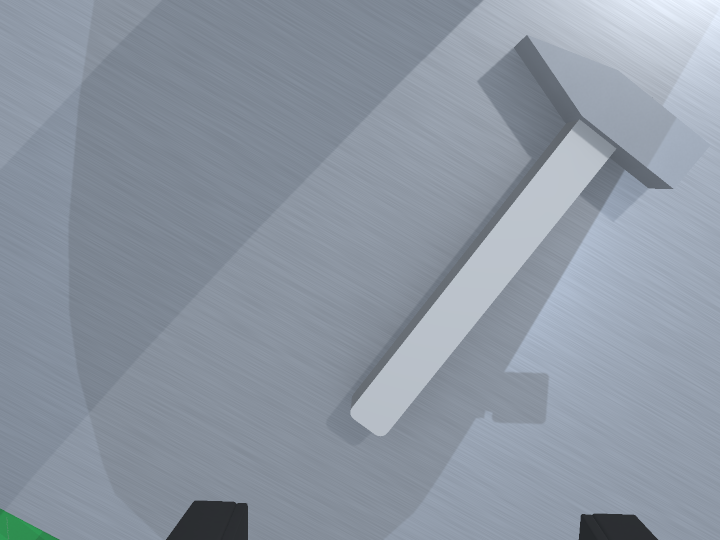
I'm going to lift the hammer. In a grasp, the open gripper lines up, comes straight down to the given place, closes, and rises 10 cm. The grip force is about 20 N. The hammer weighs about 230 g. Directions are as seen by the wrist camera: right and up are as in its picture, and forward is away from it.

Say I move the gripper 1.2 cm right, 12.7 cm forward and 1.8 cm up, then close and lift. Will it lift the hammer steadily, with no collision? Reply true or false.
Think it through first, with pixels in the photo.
Open fingertips: (332, 355) and (493, 359)
Their height above the table: 0.6 cm
Way in: clear.
The fingers overlap it by 0.9 cm from their tips.
Width at the pads: 3.0 cm
Once gripped, the pads press on it about 15° from head-on.
Weight: about 230 g
Center of mass: (599, 137), 11.7 cm horizontally from the middle of where it's gripped
That's more twist than the pads can resist.
Answer: false
